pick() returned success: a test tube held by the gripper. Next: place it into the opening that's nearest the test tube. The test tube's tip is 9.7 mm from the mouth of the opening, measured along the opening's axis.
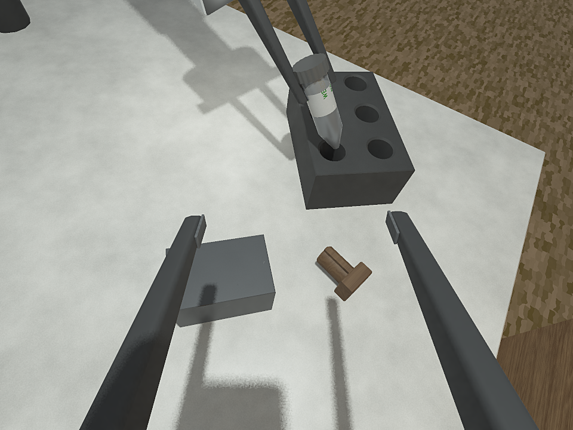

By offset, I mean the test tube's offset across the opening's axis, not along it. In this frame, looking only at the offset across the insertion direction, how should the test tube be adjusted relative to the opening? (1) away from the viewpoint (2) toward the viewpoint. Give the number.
1

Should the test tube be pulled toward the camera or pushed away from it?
pushed

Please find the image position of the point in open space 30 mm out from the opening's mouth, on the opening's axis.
(340, 126)

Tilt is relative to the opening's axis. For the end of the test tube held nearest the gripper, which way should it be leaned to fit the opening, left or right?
right

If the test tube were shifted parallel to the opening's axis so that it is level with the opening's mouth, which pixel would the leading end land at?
(333, 154)

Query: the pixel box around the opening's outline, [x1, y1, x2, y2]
[319, 139, 346, 159]

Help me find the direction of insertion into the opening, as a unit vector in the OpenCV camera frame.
[-0.10, 0.51, 0.85]

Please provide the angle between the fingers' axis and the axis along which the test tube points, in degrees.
16 degrees

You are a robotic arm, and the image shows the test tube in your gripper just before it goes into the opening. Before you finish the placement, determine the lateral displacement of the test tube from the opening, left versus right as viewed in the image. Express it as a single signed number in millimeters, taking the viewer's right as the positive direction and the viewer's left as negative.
+2.2 mm

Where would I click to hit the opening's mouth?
(333, 149)

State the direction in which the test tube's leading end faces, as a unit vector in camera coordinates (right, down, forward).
[0.36, 0.66, 0.65]

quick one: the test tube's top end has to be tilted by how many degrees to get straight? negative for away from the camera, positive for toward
+5°

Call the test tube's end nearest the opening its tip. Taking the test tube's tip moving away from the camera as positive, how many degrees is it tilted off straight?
-5°

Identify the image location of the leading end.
(336, 147)
